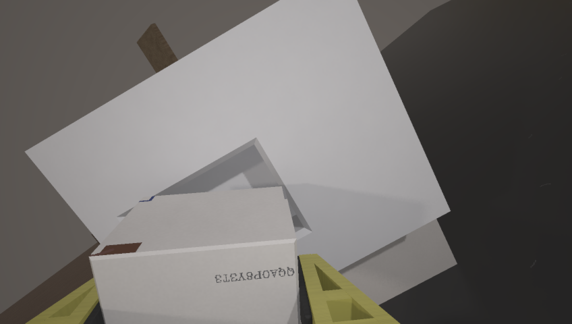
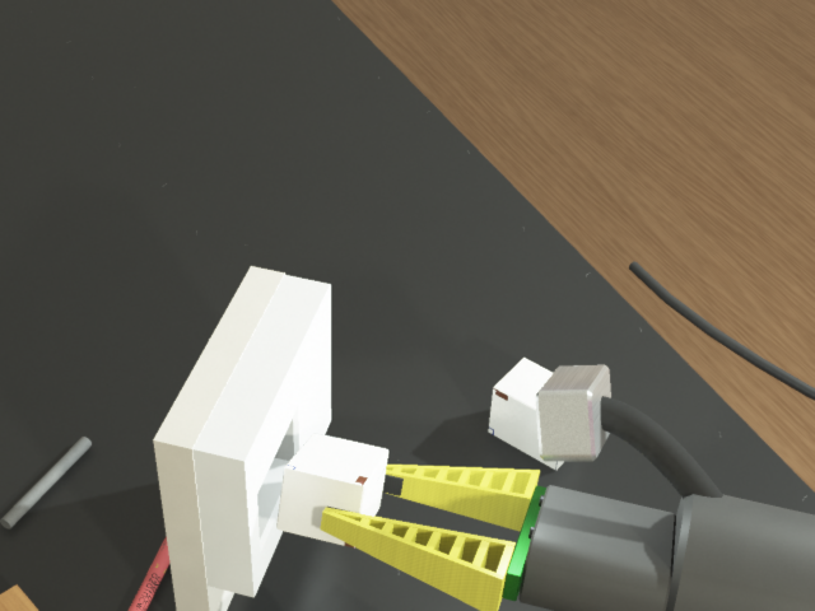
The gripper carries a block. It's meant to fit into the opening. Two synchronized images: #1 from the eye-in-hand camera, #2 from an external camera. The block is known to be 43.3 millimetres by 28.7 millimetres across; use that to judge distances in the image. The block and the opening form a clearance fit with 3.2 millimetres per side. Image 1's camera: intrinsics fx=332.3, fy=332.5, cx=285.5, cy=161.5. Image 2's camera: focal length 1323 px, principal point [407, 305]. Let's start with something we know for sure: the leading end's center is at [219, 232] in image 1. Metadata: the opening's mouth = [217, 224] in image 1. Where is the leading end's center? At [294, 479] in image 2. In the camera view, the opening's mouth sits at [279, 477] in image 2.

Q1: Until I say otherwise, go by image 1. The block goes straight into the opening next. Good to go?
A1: Not yet. Roll the block 26° anticlockwise, as seen from its rear end. Then push it straight in.
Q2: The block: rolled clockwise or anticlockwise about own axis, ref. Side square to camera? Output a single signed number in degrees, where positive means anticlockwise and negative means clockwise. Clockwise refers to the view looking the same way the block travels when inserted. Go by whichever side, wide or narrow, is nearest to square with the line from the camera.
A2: 18
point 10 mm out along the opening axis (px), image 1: [213, 238]
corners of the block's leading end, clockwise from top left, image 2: [312, 434], [304, 489], [276, 527], [283, 468]
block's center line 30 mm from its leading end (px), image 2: [360, 494]
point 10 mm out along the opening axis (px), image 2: [301, 483]
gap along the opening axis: 6.5 mm
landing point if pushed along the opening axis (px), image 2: [280, 476]
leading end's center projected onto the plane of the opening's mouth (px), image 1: [221, 223]
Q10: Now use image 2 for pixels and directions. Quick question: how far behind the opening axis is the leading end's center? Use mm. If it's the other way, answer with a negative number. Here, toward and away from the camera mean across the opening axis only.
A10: 1.3
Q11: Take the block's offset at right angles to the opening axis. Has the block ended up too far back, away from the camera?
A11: Yes
